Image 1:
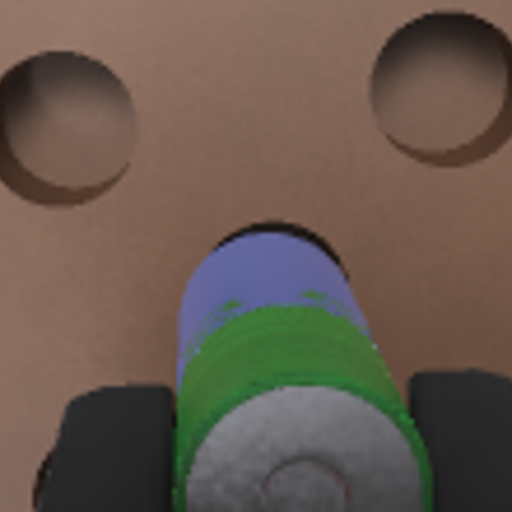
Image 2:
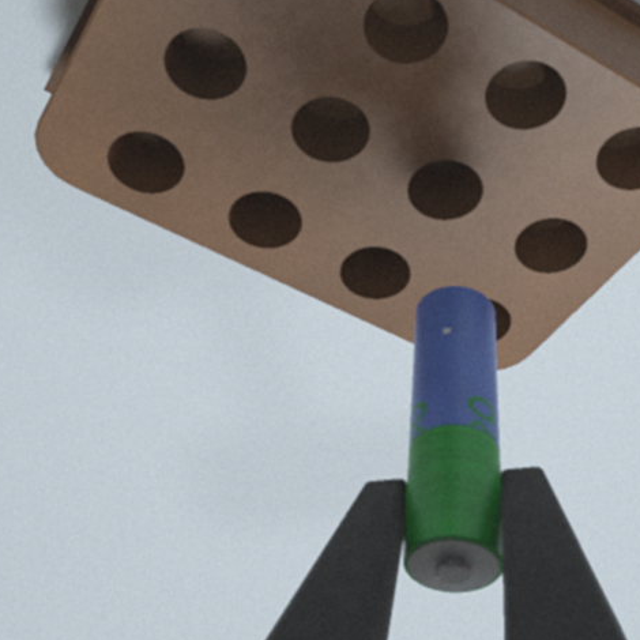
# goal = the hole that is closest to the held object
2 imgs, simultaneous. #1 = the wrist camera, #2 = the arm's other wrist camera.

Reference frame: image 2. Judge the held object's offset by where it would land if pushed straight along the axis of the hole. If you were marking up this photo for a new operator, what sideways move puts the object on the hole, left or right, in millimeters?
Left, 0.8 mm
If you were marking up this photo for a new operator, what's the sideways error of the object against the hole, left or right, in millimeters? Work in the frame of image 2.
Right, 0.8 mm
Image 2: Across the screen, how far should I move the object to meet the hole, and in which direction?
0.8 mm to the left
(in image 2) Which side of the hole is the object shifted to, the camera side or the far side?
The far side, 4.3 mm.
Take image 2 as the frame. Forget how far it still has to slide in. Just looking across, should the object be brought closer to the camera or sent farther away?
closer
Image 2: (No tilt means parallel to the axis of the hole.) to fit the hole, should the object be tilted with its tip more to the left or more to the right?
left
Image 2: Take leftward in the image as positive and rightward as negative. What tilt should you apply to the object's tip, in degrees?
2°
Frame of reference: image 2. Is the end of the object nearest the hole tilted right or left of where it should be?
right
